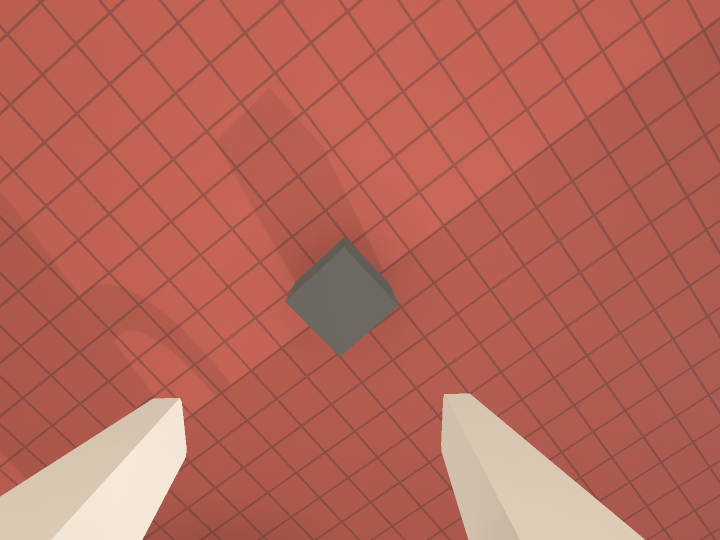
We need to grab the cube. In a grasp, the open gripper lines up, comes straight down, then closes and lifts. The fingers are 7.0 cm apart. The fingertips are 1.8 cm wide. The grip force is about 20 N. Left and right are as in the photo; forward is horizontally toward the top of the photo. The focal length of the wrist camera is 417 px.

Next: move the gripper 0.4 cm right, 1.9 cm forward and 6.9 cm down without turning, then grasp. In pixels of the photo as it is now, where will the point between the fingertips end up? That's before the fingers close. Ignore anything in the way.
(336, 288)

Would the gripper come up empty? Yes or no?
No

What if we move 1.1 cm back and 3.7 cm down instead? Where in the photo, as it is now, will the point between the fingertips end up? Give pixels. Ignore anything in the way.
(323, 392)

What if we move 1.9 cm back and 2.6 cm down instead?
(321, 430)
